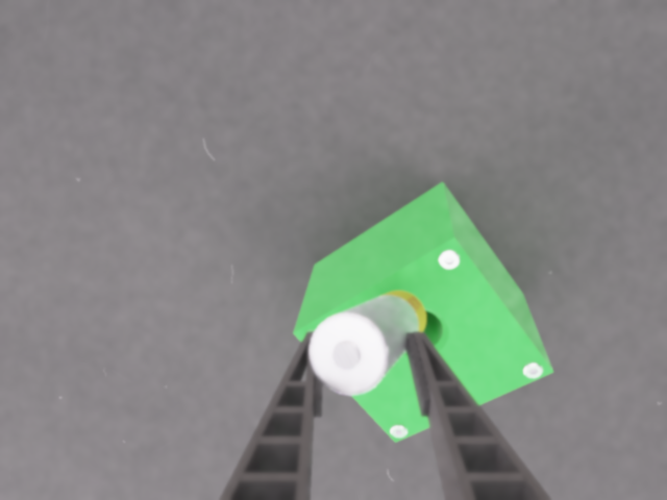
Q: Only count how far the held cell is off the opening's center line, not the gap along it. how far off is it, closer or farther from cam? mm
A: closer, 12.9 mm

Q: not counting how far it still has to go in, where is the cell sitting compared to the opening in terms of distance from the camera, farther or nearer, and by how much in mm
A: nearer, 12.9 mm

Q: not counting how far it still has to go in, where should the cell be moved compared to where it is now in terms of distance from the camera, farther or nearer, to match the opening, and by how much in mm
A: farther, 12.9 mm

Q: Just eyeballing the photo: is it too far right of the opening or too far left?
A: It's too far left.

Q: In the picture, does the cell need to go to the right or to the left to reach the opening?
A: It needs to go to the right.

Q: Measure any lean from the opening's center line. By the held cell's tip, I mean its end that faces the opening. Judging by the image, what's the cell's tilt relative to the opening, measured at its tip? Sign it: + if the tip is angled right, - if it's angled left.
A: 9°

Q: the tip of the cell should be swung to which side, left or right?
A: left

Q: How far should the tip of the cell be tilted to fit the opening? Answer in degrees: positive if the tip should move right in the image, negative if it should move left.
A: -9°

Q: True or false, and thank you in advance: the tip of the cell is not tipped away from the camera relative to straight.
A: False

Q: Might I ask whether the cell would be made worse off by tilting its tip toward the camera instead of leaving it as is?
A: No

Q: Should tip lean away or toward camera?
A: toward
